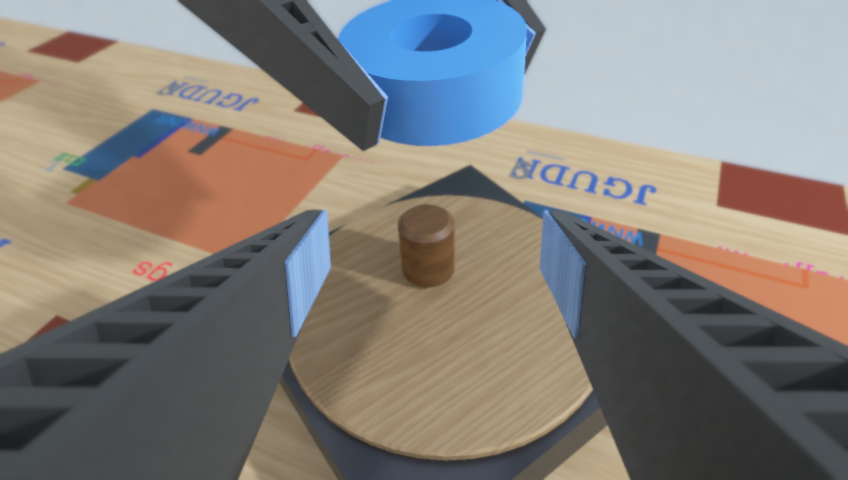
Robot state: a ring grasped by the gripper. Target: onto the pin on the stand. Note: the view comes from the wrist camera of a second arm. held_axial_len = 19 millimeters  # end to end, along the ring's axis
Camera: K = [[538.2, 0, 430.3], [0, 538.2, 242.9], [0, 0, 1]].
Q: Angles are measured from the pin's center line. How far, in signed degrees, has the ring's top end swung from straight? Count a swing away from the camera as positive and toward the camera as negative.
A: -2°
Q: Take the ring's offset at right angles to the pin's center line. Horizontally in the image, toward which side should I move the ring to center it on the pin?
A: The left.
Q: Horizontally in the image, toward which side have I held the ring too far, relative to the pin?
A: The right.
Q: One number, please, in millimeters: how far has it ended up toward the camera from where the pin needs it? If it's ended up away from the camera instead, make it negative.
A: -3.7 mm
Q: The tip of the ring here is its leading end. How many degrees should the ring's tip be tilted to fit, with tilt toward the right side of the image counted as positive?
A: -2°
